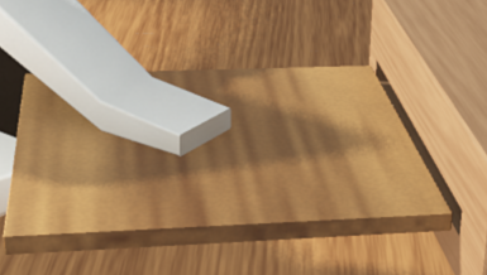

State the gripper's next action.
It's lined up and straight, so slide it straight in.
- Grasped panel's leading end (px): (406, 137)
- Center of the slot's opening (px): (412, 137)
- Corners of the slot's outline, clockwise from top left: (376, 59), (462, 210), (459, 237), (375, 81)
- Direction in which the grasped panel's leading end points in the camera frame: [0.98, -0.04, 0.21]
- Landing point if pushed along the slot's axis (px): (412, 137)
